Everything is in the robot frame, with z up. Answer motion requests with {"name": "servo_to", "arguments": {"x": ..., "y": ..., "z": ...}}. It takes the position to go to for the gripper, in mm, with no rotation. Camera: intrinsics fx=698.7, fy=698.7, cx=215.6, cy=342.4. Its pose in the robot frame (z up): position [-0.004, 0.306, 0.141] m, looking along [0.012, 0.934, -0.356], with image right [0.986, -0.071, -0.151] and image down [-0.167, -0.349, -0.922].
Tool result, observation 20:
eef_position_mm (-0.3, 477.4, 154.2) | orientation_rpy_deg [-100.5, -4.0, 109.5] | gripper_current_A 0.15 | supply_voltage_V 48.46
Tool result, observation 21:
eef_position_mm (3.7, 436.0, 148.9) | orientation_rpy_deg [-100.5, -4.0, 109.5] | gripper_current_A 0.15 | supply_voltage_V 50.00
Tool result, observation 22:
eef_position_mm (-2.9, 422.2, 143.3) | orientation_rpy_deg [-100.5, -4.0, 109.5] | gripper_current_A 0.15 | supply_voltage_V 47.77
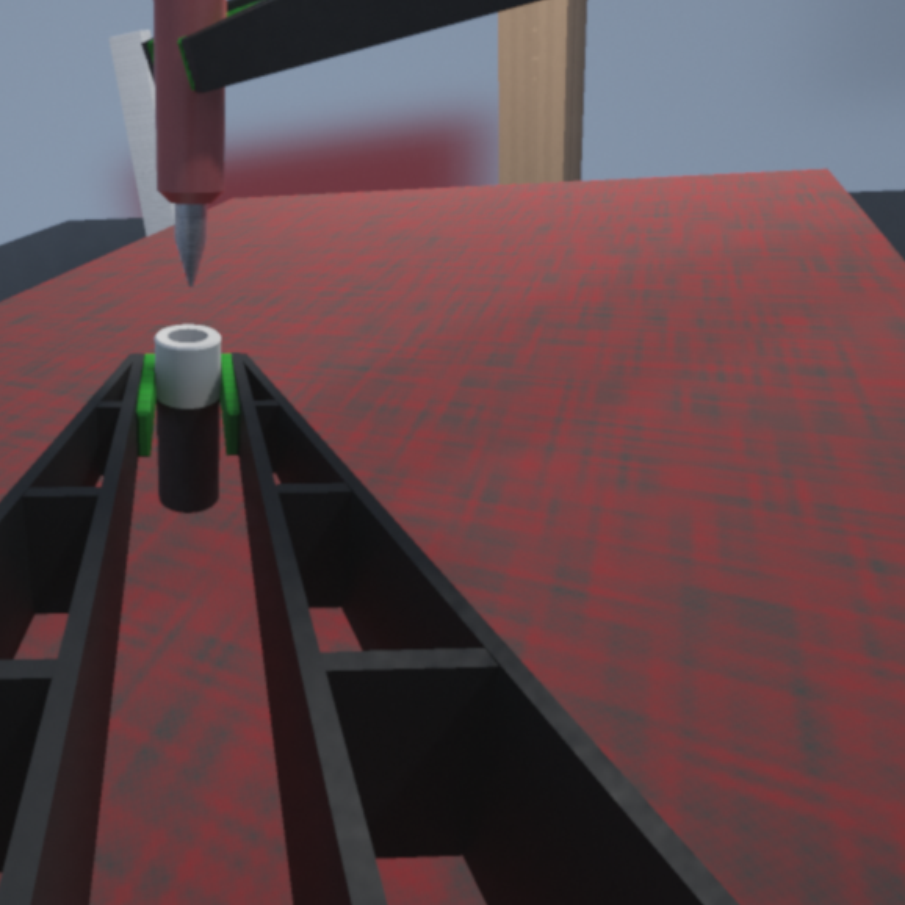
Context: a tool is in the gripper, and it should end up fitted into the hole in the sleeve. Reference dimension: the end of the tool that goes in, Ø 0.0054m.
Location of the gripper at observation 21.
(3.7, 436.0, 148.9)

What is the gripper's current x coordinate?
-2.9

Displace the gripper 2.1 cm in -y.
{"name": "servo_to", "arguments": {"x": -2.9, "y": 401.2, "z": 143.3}}
